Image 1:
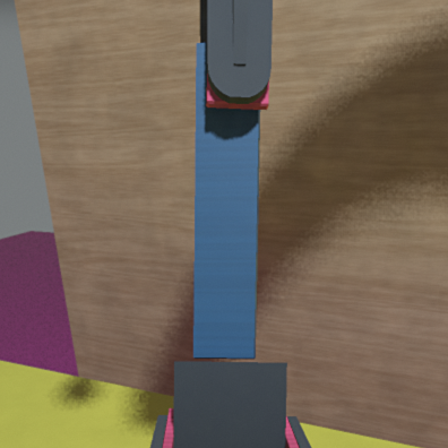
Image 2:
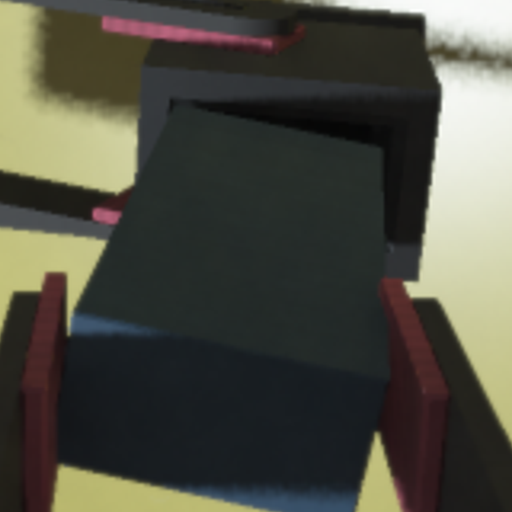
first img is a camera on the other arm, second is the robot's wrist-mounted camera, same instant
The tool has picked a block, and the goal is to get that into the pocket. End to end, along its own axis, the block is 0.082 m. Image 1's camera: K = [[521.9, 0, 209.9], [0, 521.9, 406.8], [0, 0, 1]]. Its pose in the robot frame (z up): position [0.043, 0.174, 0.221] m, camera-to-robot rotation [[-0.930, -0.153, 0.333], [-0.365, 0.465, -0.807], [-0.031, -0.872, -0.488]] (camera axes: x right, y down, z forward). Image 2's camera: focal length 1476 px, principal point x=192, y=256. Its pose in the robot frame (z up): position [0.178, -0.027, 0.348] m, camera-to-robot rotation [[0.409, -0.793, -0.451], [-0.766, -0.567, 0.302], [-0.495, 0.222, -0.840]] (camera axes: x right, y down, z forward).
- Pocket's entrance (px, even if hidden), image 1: x=226, y=364
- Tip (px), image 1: x=227, y=358
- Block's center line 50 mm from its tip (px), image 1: x=229, y=187
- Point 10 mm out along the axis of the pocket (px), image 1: x=227, y=332
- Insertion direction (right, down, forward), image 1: [-0.01, 1.00, 0.05]
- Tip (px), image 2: x=266, y=178
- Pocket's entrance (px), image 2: x=282, y=176
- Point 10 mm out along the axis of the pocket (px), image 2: x=282, y=196
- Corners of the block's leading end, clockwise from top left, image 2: x=175, y=103, x=381, y=147, x=356, y=251, x=156, y=208
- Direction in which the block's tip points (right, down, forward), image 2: [0.11, -0.34, 0.93]
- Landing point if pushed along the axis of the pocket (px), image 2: x=267, y=174
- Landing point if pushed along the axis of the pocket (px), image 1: x=227, y=364

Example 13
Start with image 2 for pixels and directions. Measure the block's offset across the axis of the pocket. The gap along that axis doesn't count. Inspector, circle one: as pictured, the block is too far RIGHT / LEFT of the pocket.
Left

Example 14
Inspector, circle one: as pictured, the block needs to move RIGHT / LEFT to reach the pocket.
Right

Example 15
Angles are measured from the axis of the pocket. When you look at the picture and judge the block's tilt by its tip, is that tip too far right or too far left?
The tip is too far right.

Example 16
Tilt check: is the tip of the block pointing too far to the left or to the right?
right

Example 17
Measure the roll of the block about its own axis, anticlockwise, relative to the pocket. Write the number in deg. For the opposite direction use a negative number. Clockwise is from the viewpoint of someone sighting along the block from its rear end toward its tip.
-7

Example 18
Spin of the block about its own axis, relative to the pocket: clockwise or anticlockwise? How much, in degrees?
Clockwise, 7°

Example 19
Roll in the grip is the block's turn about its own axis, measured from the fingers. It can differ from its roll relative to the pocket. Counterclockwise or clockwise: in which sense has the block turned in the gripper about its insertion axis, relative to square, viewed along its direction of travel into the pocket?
Clockwise

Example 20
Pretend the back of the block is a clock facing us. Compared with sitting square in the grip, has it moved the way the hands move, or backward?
It has moved the way the hands move, 9°.

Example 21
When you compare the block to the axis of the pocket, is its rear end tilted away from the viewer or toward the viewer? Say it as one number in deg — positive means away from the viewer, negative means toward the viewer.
0

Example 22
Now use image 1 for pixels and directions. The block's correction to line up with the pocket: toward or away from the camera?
Away
